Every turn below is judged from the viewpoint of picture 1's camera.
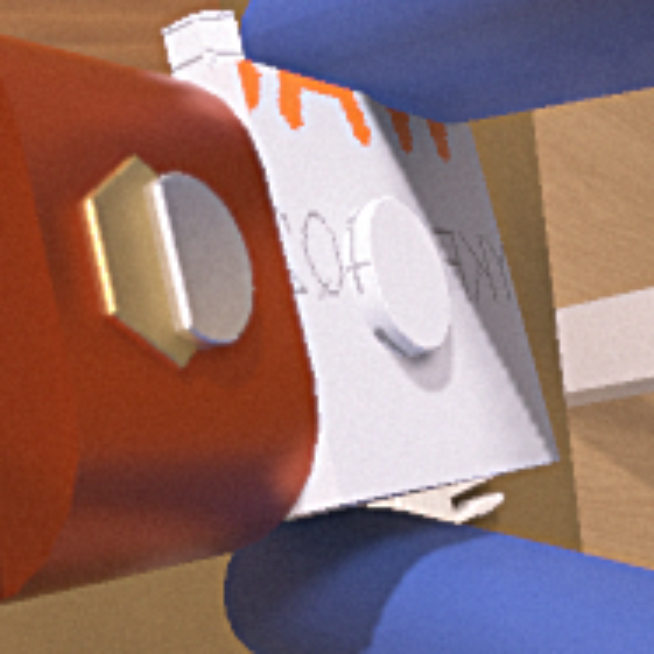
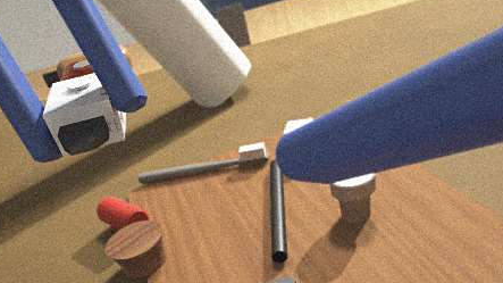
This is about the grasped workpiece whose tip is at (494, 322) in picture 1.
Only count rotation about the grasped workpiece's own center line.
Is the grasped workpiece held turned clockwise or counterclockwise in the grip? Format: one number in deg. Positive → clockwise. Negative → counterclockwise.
-17.2
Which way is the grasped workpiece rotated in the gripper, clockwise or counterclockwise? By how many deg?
17.2 deg counterclockwise
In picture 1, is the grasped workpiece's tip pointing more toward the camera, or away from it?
away
